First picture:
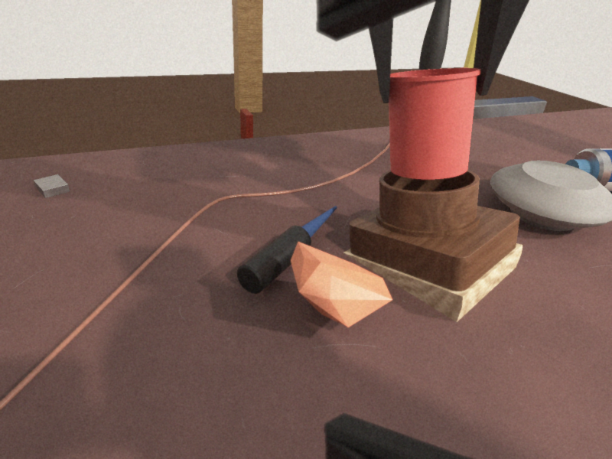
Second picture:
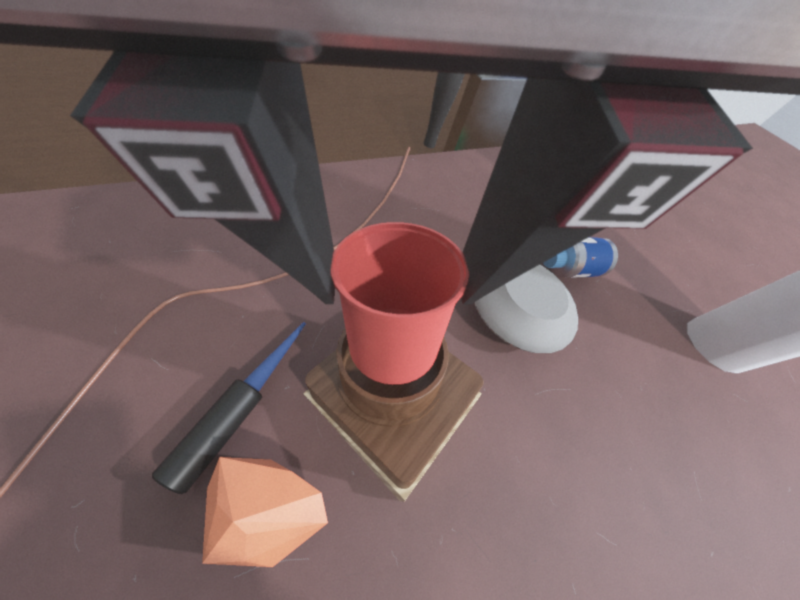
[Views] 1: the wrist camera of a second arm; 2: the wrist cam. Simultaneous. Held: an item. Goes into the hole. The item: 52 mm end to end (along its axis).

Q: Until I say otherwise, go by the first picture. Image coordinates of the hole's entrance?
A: [427, 177]
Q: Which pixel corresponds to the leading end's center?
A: [428, 168]
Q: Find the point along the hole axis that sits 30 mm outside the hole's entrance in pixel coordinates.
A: [429, 125]
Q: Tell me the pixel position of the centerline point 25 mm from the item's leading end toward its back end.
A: [429, 124]
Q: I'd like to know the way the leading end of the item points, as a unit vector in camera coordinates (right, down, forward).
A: [0.08, 0.91, 0.40]
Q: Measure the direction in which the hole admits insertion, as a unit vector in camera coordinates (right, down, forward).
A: [0.08, 0.91, 0.40]
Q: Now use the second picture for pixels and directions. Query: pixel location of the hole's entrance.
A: [393, 348]
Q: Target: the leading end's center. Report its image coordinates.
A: [393, 342]
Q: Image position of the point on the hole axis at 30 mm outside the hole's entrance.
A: [396, 311]
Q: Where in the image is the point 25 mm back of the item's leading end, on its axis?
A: [396, 310]
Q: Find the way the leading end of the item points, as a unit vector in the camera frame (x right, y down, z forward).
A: [-0.06, 0.65, 0.76]
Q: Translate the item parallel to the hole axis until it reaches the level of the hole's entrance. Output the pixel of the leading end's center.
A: [393, 348]
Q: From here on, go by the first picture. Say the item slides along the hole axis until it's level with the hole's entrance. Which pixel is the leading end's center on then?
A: [427, 177]
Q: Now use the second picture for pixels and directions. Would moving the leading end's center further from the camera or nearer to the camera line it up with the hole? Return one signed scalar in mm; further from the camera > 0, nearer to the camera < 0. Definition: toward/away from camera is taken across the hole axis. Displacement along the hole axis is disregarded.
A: 0
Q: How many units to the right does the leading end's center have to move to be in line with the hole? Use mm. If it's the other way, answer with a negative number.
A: 0
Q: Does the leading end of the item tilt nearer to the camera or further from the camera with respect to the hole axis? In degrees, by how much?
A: 0 degrees
